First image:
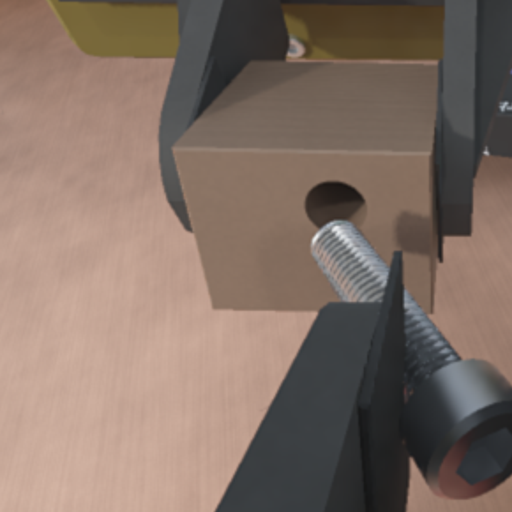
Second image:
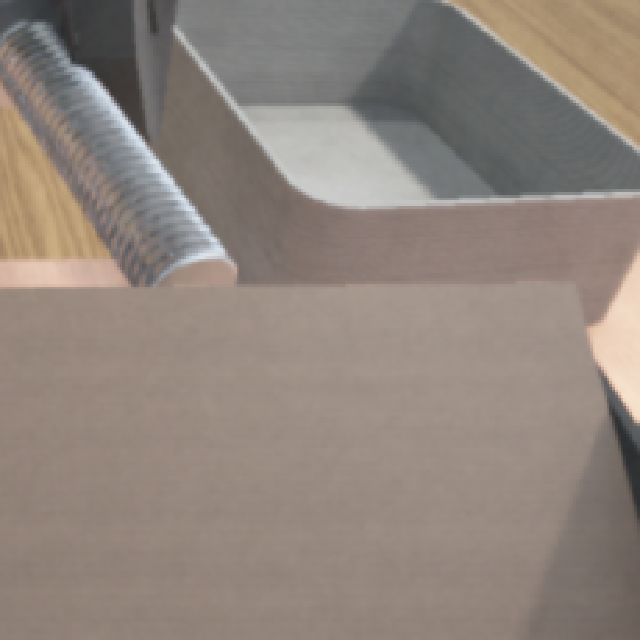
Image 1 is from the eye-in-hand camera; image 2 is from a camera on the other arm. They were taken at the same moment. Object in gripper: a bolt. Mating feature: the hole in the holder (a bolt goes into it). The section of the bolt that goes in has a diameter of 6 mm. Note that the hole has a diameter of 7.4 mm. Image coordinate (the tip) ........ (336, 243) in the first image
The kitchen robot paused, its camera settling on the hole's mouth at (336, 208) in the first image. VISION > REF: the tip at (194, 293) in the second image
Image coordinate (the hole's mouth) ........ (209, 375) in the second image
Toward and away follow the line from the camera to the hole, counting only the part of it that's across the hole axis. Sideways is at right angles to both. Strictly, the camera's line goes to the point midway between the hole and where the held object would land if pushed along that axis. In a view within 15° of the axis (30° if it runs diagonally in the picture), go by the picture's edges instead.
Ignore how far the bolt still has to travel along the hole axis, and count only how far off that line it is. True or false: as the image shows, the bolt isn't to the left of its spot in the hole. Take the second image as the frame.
False

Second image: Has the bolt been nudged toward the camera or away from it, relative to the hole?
Away from it

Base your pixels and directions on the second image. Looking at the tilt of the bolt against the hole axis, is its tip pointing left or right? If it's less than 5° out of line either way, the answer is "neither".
right
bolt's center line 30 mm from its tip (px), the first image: (472, 434)
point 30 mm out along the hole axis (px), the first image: (268, 404)
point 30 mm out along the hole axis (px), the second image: (225, 52)
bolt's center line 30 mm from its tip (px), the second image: (14, 33)
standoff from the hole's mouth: 0.66 cm
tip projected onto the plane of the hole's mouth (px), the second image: (188, 382)
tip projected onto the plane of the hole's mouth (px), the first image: (346, 212)

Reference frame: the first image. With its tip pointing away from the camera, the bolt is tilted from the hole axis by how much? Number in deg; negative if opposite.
12

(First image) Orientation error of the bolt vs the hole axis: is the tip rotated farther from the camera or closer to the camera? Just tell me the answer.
farther
